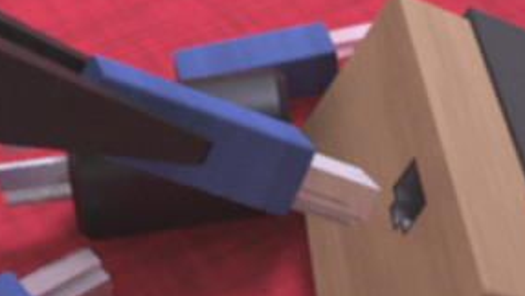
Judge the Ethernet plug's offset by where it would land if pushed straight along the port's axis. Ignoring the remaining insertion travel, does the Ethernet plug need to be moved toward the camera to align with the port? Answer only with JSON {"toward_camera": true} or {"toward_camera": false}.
{"toward_camera": false}

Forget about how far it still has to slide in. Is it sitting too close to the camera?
Yes

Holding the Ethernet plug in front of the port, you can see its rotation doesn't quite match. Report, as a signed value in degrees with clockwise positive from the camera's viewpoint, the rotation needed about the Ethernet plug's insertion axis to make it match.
+23.6 degrees

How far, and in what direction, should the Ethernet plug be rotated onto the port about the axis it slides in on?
23.6 degrees clockwise

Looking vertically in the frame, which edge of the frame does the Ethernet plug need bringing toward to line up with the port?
The top edge

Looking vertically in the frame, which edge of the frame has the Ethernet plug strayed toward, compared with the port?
The bottom edge

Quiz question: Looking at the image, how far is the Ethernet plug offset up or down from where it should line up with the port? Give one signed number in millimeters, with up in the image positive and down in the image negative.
-2.7 mm
